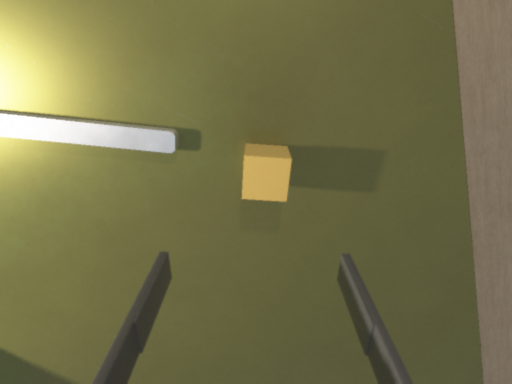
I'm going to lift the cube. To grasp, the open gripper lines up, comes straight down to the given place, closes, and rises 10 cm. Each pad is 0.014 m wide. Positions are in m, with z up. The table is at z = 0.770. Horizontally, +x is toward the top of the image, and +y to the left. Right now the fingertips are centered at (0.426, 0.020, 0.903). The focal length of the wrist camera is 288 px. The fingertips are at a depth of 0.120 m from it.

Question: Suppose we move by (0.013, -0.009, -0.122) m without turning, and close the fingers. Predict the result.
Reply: It's held firmly, and lifts cleanly.

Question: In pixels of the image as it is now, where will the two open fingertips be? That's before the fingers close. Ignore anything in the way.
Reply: (222, 151) and (311, 152)

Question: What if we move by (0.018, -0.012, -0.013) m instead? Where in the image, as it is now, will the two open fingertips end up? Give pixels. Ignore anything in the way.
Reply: (201, 212) and (364, 214)

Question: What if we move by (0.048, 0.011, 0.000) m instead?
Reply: (121, 154) and (322, 156)
